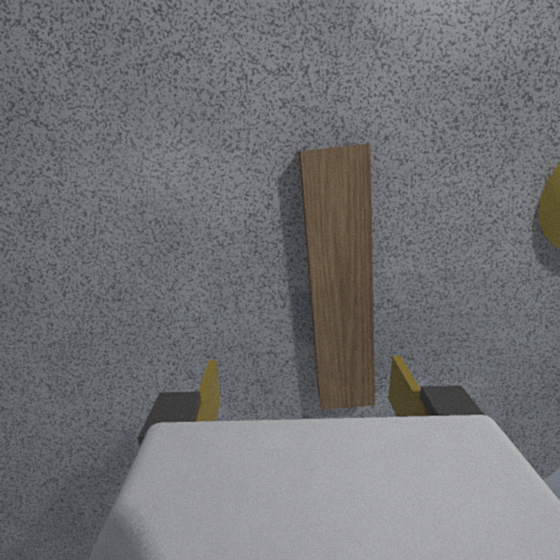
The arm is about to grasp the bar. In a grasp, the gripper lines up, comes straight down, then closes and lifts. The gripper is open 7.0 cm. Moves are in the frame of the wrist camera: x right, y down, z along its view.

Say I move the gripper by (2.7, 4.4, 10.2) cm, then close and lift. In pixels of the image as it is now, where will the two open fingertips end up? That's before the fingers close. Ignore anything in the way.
(282, 402) and (382, 400)

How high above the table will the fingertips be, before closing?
0.5 cm

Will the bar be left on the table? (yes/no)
no

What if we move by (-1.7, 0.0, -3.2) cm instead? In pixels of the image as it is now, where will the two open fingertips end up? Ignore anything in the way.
(149, 408) and (368, 403)

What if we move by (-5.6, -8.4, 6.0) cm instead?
(139, 205) and (261, 202)

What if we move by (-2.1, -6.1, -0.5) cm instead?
(162, 230) and (339, 226)

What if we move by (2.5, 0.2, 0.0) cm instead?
(280, 385) and (450, 381)

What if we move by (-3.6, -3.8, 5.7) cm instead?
(173, 284) and (296, 282)

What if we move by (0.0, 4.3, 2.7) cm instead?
(228, 454) and (372, 450)

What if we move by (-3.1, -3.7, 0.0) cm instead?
(144, 290) and (315, 286)

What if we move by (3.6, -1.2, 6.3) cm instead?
(299, 328) and (418, 326)
